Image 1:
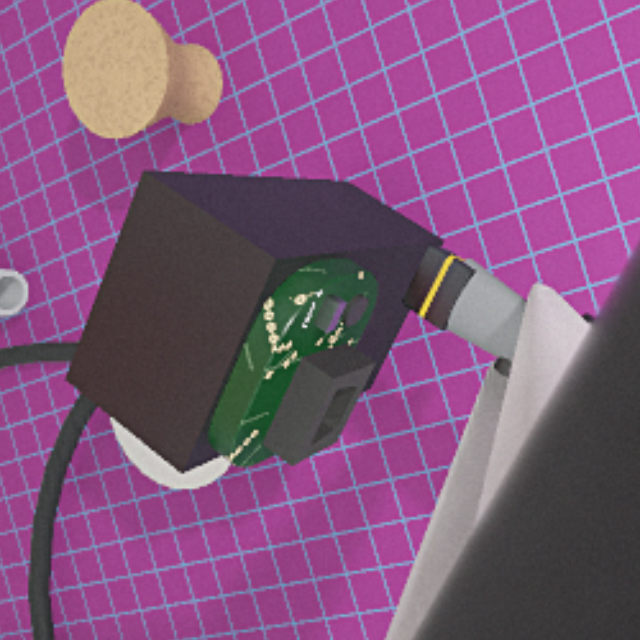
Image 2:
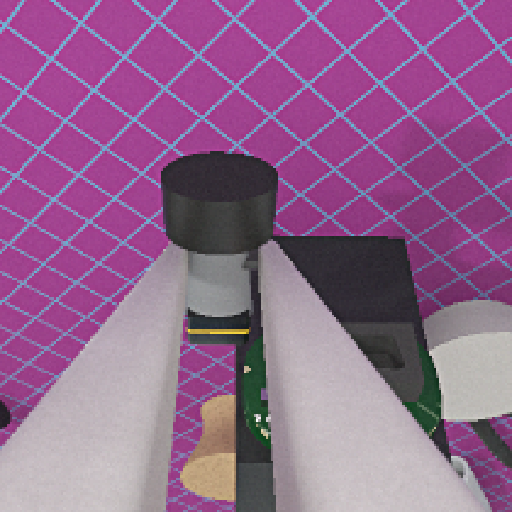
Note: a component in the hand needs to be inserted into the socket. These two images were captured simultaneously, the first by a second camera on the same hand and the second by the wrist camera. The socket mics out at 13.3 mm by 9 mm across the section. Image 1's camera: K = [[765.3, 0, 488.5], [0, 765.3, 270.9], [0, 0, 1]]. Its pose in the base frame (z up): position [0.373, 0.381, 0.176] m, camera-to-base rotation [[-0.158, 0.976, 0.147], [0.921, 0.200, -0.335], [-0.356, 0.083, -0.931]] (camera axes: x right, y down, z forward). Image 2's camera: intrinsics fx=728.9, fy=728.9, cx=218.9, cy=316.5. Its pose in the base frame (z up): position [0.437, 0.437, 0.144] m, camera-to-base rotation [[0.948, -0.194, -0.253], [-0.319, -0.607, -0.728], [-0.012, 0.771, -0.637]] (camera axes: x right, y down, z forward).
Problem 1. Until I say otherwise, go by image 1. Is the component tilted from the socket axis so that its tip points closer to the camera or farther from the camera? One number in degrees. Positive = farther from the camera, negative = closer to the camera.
2
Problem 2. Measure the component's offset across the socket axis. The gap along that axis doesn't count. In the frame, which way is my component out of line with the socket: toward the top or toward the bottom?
top
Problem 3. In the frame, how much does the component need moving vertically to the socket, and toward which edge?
31.6 mm, toward the bottom edge
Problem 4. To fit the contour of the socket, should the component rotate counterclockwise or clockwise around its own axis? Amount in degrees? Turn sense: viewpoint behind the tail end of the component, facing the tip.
0°
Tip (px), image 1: (425, 272)
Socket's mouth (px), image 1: (335, 412)
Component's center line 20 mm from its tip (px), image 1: (511, 329)
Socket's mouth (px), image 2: (371, 351)
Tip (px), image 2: (218, 329)
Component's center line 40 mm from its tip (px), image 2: (219, 189)
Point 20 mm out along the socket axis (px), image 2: (388, 289)
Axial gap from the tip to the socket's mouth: 0.24 cm
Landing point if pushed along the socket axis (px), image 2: (218, 336)
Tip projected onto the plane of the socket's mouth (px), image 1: (415, 266)
